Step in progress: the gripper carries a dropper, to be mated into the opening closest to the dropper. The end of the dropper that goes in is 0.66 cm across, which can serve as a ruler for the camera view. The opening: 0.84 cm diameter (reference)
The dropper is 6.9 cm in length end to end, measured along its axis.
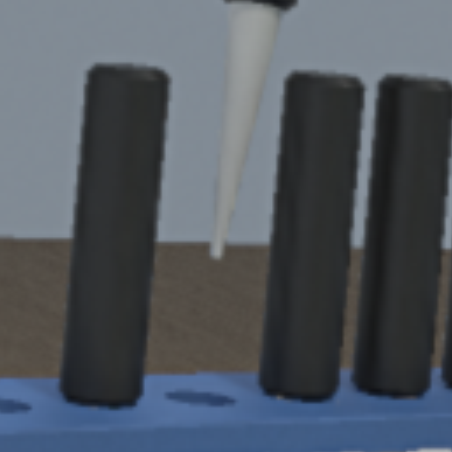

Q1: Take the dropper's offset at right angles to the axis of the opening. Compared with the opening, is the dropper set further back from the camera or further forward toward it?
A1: Further back
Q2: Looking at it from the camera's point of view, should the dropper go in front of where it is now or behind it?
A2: front
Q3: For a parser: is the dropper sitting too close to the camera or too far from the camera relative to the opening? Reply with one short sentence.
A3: It is too far from the camera.
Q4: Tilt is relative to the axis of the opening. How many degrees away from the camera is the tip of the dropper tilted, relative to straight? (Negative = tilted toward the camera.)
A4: -10°
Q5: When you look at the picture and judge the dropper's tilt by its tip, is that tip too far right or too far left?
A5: The tip is too far left.
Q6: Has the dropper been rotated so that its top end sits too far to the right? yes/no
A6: yes
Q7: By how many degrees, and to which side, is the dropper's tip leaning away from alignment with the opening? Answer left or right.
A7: 4 degrees, left
